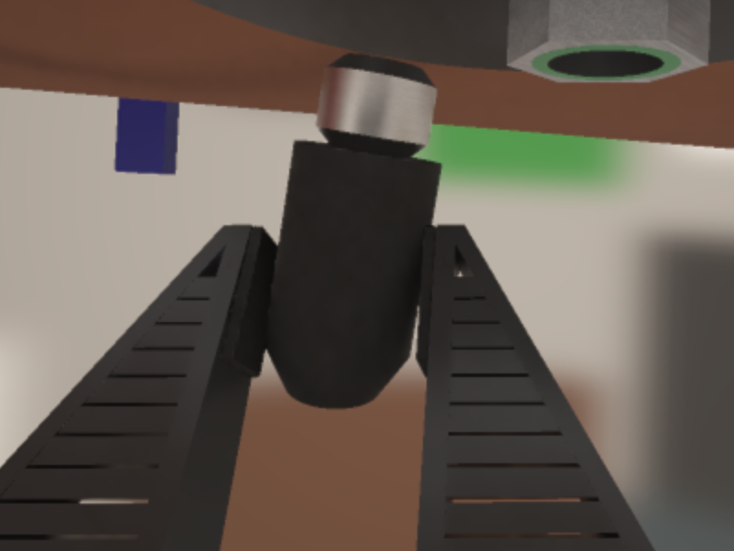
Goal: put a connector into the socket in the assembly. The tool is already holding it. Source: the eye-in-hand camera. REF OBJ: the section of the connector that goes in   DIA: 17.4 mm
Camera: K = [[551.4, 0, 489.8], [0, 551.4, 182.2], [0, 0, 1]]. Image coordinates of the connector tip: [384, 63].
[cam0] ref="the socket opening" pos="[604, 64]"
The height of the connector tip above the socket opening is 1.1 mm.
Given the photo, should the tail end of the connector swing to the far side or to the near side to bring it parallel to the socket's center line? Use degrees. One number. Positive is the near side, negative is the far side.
4.7
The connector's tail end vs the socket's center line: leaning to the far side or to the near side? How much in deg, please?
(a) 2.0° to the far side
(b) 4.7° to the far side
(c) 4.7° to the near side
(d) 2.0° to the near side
b
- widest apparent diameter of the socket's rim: 117 px
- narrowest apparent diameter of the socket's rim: 27 px
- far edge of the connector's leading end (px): [392, 68]
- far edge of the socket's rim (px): [593, 77]
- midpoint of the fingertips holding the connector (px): [351, 238]
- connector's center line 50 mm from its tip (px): [335, 373]
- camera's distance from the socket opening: 8.9 cm
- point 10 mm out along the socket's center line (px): [602, 129]
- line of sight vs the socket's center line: 76.5°
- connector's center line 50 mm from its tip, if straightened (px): [370, 387]
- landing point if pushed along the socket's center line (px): [385, 56]
